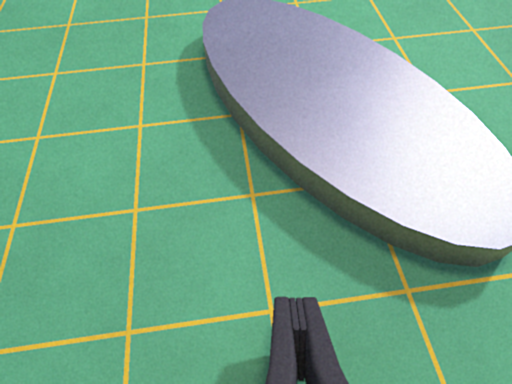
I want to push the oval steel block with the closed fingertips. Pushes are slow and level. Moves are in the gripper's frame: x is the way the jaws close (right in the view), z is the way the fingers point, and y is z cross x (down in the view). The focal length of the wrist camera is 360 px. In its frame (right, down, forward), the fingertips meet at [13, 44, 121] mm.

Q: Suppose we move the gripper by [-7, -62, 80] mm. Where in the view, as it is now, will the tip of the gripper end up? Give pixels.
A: [270, 111]

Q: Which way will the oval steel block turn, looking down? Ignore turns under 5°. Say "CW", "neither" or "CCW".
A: CW

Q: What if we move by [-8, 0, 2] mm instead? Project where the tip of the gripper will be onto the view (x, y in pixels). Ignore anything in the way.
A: [269, 318]

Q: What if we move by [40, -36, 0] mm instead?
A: [432, 221]

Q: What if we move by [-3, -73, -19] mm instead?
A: [297, 102]

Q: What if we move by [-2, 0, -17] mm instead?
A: [294, 360]

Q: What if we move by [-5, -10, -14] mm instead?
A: [283, 323]

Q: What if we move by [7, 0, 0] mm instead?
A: [316, 322]

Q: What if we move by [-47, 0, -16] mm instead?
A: [140, 356]
